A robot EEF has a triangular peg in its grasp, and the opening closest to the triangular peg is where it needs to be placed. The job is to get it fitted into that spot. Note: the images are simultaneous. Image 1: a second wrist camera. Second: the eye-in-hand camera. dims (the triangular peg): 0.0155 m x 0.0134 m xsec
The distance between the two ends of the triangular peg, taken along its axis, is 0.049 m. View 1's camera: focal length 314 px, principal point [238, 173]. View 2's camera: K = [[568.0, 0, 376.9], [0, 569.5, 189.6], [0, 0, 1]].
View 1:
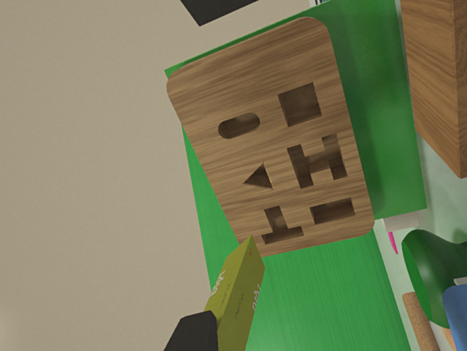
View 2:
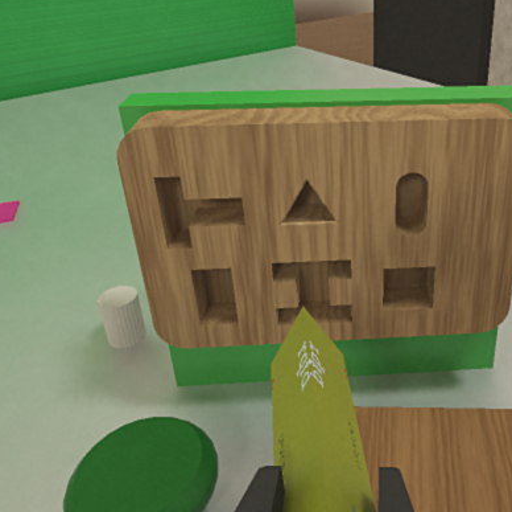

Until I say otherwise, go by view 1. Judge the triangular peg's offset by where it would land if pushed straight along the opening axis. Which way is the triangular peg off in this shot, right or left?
It's off to the left.
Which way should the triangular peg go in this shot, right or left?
It should go right.
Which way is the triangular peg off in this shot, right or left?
It's off to the left.
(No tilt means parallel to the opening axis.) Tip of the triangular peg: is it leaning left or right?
Right.
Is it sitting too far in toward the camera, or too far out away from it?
Too far in toward the camera
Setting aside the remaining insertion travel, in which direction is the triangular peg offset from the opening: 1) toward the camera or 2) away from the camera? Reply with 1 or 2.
1
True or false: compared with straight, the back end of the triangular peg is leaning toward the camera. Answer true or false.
true
